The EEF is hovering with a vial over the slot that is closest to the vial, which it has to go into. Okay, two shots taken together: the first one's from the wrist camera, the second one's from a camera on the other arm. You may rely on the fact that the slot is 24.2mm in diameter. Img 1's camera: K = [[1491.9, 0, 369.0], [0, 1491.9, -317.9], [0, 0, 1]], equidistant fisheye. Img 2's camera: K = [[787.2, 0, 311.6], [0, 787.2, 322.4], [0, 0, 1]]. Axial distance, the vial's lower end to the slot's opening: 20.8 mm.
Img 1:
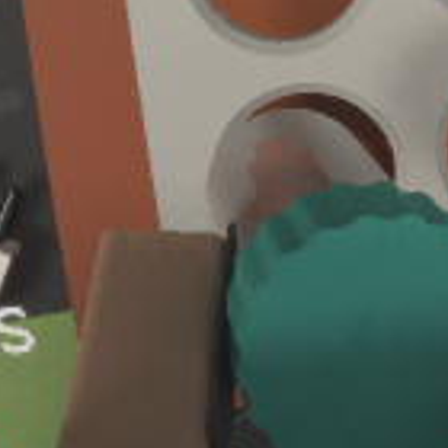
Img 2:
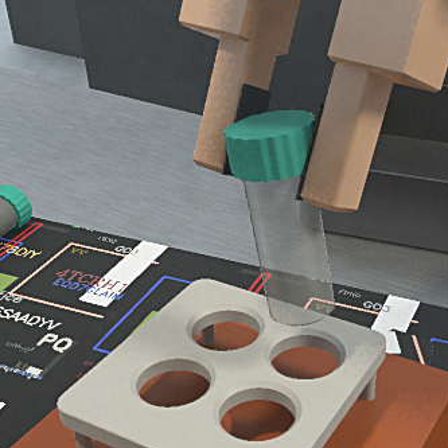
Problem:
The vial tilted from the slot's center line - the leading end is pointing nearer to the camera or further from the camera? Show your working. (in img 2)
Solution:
If it were straight, the vial would be seen about 54° from end-on
It's seen about 61° from end-on
Its tail end leans 61 - 54 = 7° further from the camera, so its leading end points nearer to the camera
Answer: nearer
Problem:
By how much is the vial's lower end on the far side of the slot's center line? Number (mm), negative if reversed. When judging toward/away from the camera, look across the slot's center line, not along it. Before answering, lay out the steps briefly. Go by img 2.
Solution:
Img 2: leading end at (302, 310), slot at (305, 352)
Img 1: leading end at (288, 186), slot at (310, 178)
Let g be the gap along the axis, d the offset away from img 2's camera, and s the offset to the right in img 2
s ≈ -0.9 mm
In img 2 it looks 13.4 mm out along the axis: 0.78 g + 0.63 d = 13.4
In img 1 it looks -2.5 mm across the axis (right is positive): 0.7 d - 0.71 s = -2.5
Solving: g = 20.8 mm, d = -4.5 mm
Answer: -4.5
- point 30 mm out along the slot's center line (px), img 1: (300, 238)
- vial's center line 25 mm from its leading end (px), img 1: (320, 242)
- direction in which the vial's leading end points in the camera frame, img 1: [-0.19, 0.08, 0.98]
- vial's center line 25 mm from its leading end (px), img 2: (289, 239)
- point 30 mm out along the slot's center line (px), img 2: (305, 278)
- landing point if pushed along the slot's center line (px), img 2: (302, 361)
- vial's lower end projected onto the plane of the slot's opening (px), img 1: (296, 149)
